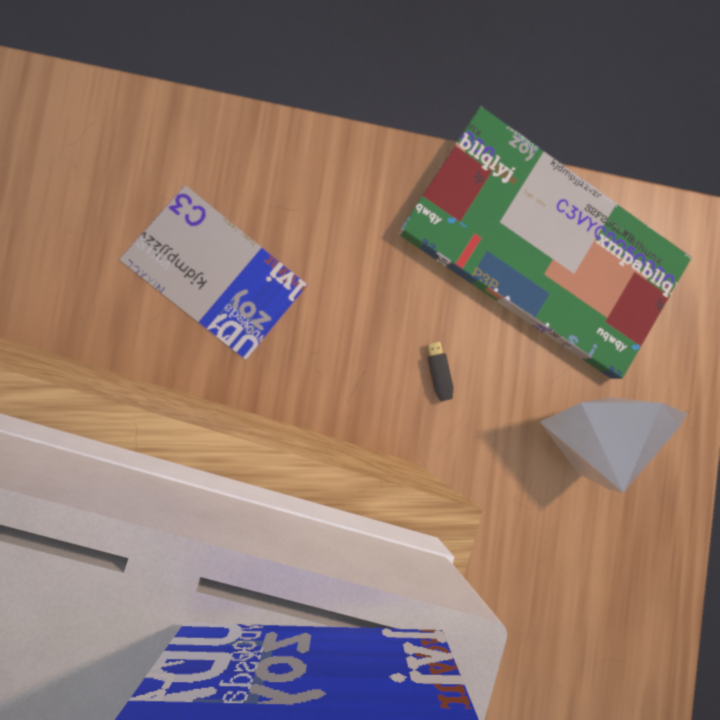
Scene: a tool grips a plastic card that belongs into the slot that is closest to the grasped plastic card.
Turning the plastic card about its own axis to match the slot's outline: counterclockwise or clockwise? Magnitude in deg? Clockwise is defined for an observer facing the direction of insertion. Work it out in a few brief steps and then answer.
Across its tip, its midline runs from (191, 624) to (435, 631)
Matched to the slot, that would run from (197, 592) to (430, 663)
So it's rolled about 15° counterclockwise
=> clockwise, 15°
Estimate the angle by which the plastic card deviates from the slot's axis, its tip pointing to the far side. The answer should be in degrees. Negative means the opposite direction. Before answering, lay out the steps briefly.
Tip at (314, 628)
20 mm back along its center line: (306, 682)
If it were straight, that would be at (317, 686)
The difference has a component of 4.8 px to the near side
At about 6.0 px/mm, that's 4.8 / 6.0 = 0.8 mm
Its back end leans asin(0.8 / 20) = 2° that way, so its tip points to the far side
=> +2
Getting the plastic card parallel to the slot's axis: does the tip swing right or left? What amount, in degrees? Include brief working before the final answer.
Tip at (314, 628)
20 mm back along its center line: (306, 682)
If it were straight, that would be at (317, 686)
The difference has a component of 10.9 px left
At about 5.97 px/mm, that's 10.9 / 5.97 = 1.8 mm
Its back end leans asin(1.8 / 20) = 5° that way, so its tip points right
=> left, 5°
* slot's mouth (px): (323, 616)
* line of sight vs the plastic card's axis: 24°
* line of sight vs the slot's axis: 25°
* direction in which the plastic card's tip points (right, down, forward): [-0.03, 0.07, 1.00]
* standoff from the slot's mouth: 4.4 mm
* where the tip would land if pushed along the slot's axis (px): (313, 618)
